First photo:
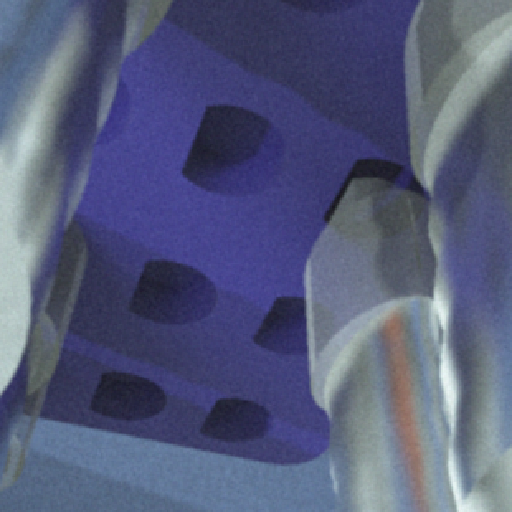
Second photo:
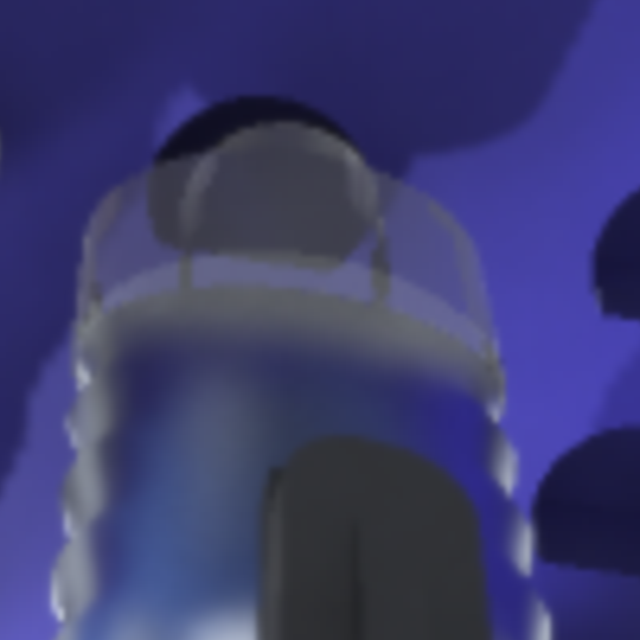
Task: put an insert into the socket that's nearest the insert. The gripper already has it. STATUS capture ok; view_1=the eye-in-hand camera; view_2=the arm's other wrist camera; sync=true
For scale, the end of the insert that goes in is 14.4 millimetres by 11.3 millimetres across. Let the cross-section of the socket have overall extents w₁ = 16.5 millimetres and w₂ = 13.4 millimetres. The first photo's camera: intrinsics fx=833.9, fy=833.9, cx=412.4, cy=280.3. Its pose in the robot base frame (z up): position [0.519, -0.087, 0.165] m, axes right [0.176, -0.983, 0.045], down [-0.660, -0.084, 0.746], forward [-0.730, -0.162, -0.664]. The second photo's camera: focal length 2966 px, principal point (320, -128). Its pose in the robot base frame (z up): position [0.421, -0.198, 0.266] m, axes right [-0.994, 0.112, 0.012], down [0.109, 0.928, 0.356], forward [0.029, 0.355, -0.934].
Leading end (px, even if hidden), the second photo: (281, 212)
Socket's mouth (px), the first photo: (370, 200)

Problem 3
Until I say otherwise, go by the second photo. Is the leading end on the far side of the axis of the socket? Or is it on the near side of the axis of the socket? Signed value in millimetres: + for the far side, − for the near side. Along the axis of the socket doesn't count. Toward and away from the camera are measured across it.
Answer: 0.7

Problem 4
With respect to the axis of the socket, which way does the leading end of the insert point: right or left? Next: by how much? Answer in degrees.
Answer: 1° left

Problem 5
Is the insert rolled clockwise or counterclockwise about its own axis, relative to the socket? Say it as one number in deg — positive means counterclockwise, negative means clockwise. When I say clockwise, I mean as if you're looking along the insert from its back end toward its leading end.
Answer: 1

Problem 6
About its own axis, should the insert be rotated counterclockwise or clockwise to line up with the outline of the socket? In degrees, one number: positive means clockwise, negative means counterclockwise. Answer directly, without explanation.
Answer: 1

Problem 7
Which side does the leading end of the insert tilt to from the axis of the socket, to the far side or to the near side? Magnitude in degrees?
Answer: 5° to the far side
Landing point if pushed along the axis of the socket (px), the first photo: (363, 207)
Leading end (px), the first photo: (363, 210)
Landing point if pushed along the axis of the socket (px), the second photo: (281, 207)

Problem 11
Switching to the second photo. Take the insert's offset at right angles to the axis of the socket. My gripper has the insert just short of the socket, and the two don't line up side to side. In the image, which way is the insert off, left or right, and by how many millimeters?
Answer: Right, 1.6 mm
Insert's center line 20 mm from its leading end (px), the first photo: (376, 317)
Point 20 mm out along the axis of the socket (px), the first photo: (372, 302)
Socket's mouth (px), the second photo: (259, 198)

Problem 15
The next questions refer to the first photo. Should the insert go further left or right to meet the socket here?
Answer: right

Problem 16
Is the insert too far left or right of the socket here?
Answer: left
